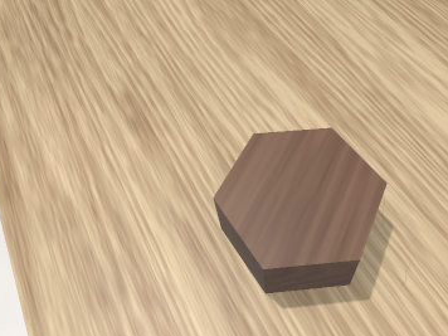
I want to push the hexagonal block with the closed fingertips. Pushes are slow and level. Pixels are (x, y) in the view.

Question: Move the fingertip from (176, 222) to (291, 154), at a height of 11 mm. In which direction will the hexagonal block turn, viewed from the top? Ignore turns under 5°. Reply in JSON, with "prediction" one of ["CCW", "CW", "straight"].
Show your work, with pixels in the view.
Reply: In the view, it goes mostly right.
The center of mass is at (300, 207).
The push's line passes above the center of mass.
Pushing right, above the center of mass, turns it clockwise.
Answer: {"prediction": "CW"}
